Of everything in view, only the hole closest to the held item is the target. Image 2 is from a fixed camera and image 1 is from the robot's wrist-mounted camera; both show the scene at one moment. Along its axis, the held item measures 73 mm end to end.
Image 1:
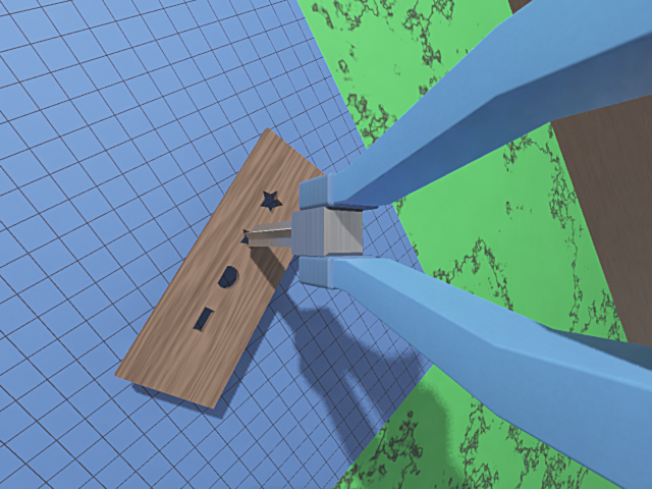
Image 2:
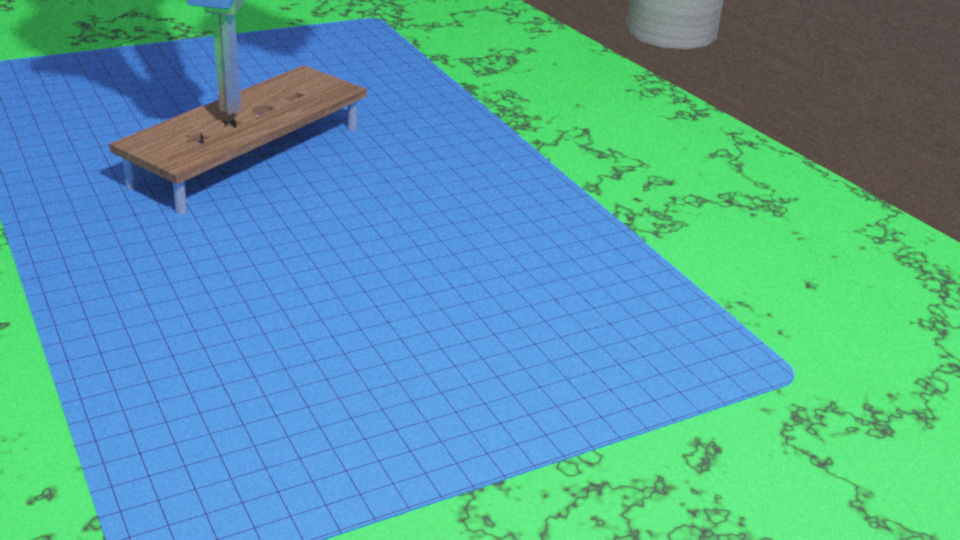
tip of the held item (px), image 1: [254, 237]
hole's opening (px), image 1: [250, 238]
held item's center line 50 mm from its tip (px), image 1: [307, 233]
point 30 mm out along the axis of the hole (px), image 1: [275, 237]
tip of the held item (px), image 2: [231, 109]
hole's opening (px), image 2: [231, 123]
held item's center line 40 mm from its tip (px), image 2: [225, 30]
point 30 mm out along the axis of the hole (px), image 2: [227, 65]
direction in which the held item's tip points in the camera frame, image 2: [-0.06, 0.83, 0.55]
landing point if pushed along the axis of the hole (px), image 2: [232, 124]
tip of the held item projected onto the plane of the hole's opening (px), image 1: [249, 237]
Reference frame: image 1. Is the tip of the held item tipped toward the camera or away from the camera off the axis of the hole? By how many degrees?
toward, 1°
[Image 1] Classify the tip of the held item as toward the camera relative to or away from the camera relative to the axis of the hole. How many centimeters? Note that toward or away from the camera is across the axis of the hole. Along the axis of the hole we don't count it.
toward, 0.06 cm
